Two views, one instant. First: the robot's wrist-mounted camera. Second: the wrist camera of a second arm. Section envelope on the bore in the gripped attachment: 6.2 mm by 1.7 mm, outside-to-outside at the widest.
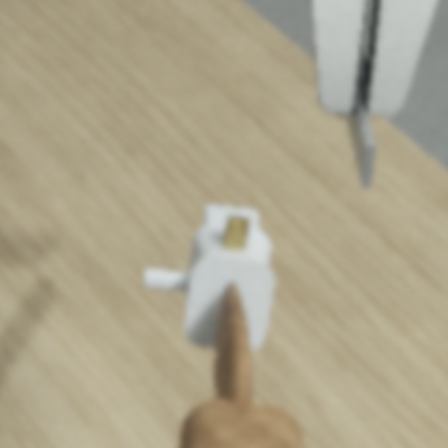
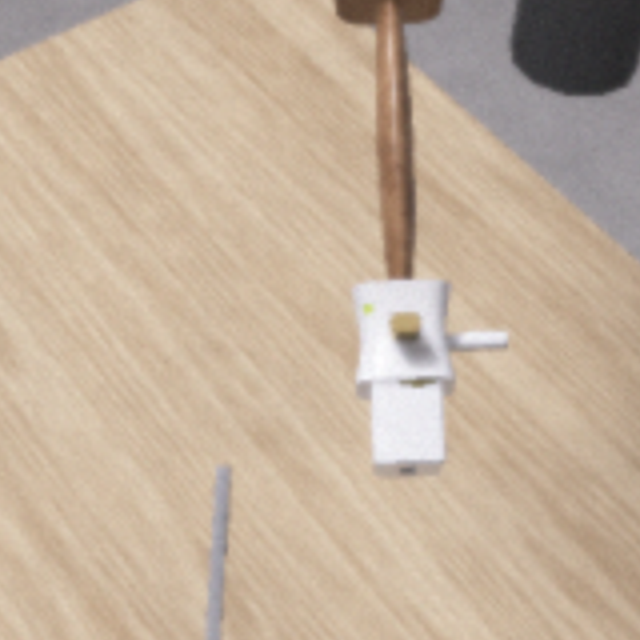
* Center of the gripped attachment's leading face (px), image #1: (225,246)
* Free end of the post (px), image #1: (368,167)
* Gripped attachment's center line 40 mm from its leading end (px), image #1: (234,395)
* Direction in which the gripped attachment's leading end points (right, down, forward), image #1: [0.01, -0.55, 0.84]
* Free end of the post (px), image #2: (224,466)
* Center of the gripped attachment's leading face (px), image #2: (408,470)
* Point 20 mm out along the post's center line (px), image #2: (237,250)
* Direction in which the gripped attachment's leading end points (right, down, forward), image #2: [0.03, 0.96, -0.28]
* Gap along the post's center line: 0.8 mm
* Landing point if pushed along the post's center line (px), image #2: (408,479)
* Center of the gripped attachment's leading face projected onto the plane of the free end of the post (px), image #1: (225,245)

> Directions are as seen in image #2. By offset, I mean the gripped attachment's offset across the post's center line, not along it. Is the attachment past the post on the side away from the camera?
Yes

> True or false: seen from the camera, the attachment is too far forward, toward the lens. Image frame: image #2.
False

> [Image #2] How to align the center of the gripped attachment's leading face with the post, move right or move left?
Left

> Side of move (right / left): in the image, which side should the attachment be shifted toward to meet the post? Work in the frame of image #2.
Left

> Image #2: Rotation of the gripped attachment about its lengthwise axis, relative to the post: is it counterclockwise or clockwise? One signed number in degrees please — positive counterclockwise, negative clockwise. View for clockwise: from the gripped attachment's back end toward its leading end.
-4

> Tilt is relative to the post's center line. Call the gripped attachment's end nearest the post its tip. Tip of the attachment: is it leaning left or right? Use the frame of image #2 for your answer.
Right.

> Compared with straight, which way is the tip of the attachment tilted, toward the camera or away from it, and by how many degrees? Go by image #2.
Toward the camera, 5°

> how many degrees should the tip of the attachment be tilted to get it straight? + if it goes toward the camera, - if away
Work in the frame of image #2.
-5°

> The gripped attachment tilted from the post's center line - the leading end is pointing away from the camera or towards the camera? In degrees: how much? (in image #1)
Towards, 6°

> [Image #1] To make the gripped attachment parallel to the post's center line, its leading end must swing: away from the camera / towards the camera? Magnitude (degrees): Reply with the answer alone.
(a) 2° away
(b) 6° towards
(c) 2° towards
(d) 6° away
d
